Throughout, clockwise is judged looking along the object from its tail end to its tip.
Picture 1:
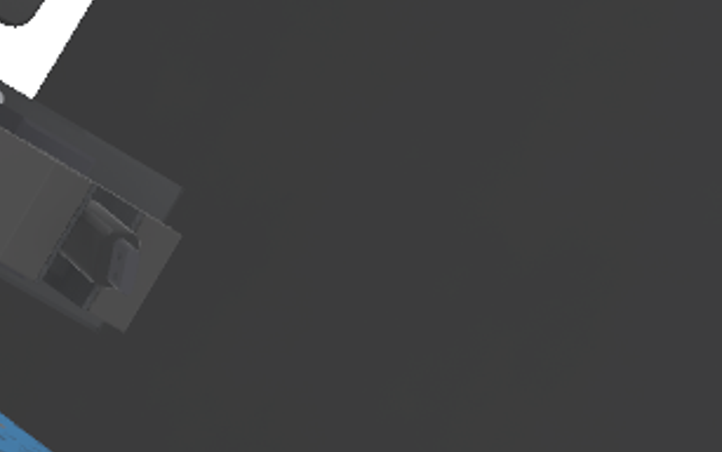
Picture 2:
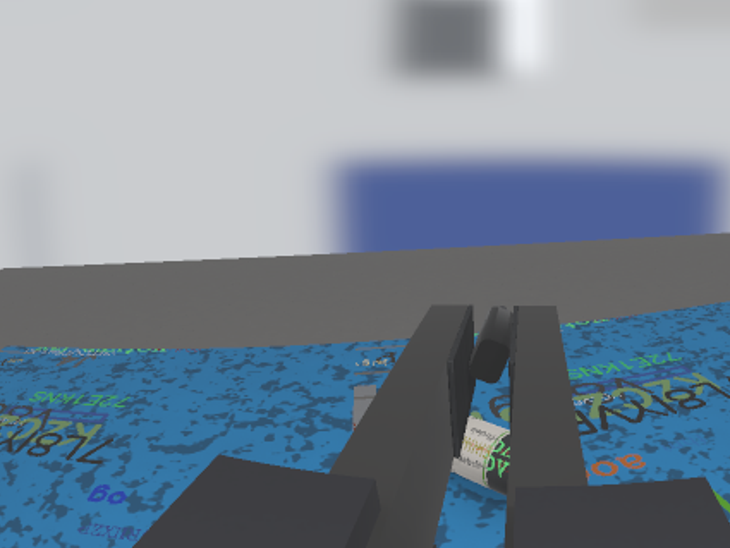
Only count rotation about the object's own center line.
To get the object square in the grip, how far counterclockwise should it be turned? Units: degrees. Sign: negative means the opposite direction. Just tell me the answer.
22
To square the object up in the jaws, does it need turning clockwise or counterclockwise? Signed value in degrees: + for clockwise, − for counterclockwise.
-22
